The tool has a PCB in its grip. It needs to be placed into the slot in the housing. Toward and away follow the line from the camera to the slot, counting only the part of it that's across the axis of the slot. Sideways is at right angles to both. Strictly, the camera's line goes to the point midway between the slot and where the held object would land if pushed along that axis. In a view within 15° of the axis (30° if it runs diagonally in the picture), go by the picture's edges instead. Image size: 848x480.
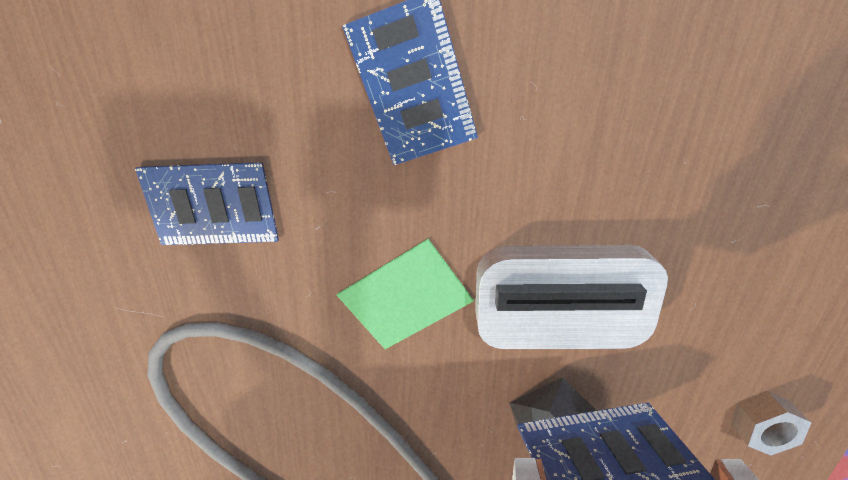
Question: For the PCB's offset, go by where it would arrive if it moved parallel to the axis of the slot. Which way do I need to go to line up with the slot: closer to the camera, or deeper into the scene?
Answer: Closer to the camera.
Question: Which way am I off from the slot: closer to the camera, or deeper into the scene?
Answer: Deeper into the scene.
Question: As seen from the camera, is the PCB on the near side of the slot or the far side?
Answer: far
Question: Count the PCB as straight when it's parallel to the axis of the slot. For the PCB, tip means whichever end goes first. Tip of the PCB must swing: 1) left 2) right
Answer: 2
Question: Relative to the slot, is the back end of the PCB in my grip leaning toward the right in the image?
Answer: Yes
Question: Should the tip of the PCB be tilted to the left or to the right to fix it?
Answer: The tip should be tilted to the right.
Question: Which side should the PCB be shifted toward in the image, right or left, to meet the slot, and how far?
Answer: Right, 13.3 mm
